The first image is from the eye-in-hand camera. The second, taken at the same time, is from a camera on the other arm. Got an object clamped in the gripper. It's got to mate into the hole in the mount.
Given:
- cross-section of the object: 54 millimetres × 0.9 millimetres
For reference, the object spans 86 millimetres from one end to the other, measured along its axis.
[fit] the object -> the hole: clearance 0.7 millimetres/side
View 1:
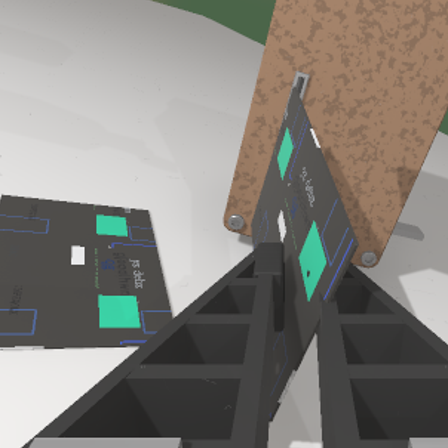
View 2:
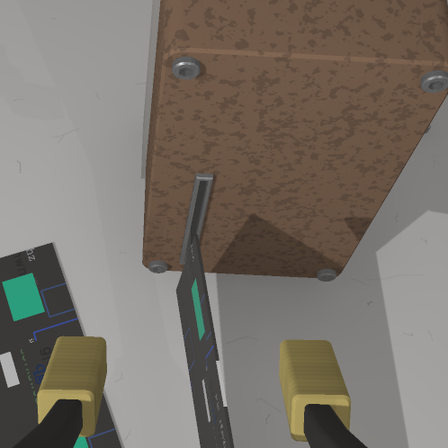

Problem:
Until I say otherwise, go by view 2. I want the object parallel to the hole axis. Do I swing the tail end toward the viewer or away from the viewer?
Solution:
Toward

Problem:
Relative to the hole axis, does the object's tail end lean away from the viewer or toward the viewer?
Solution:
Away

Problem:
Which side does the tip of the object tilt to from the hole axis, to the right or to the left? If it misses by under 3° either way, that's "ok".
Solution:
Left

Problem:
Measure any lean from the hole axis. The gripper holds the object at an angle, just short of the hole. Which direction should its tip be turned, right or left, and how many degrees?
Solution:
Right, 9.4 degrees

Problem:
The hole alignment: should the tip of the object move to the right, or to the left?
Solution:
Right

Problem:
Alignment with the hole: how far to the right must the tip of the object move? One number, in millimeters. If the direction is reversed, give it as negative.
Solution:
2.7

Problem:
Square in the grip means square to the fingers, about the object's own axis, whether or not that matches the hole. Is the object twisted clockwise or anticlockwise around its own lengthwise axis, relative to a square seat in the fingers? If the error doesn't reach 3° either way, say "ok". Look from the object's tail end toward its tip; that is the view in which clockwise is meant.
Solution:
Clockwise

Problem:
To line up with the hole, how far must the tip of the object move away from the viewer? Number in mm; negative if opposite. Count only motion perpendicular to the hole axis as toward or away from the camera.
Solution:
-0.3

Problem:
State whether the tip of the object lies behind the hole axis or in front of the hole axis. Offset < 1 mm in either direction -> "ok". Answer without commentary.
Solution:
ok
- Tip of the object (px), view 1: (271,161)
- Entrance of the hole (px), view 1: (280,152)
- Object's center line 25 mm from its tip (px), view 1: (278,197)
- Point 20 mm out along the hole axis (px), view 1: (278,168)
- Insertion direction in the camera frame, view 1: [0.01, -0.49, 0.87]
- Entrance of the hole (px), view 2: (194,225)
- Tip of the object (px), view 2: (185,264)
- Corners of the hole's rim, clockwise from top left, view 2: (200,180), (208,181), (190,263), (183,263)
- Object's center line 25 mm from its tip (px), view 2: (199,346)
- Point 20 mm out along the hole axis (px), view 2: (194,285)
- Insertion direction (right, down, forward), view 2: [0.04, -0.87, 0.50]
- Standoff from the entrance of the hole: 13.0 mm
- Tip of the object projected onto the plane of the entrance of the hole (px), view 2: (186,226)
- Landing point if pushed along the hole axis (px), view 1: (273,152)
